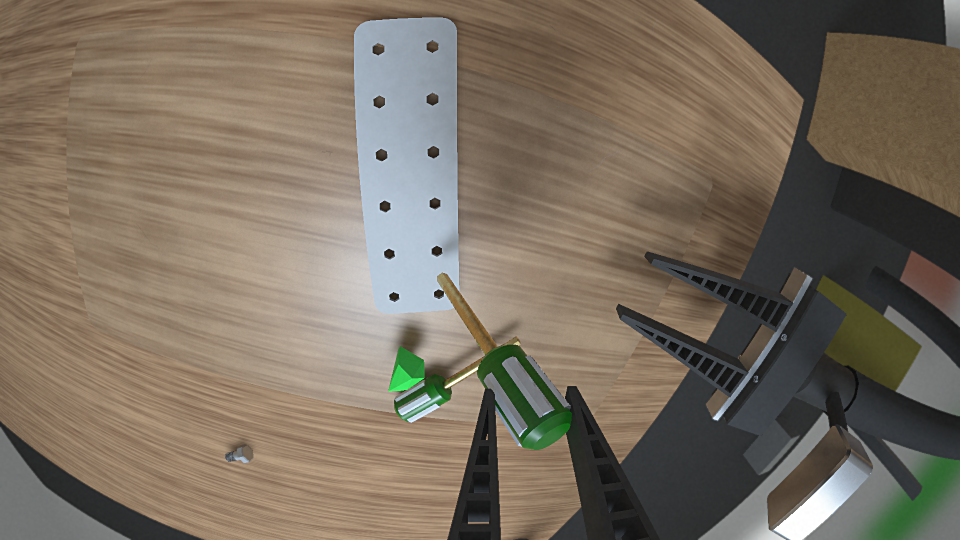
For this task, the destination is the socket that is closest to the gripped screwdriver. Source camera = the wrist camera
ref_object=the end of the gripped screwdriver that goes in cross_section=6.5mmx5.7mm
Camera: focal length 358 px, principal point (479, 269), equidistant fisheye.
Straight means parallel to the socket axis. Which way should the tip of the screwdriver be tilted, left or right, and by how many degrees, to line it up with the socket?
Right, 17 degrees
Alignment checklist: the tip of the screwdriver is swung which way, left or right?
left
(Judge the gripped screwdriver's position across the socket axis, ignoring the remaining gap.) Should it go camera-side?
Yes.
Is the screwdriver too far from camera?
Yes
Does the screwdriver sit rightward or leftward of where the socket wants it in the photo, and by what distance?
Rightward, 0.9 mm
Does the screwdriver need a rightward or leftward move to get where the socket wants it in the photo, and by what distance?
Leftward, 0.9 mm
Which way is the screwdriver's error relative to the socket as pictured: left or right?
Right
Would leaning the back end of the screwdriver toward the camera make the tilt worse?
No
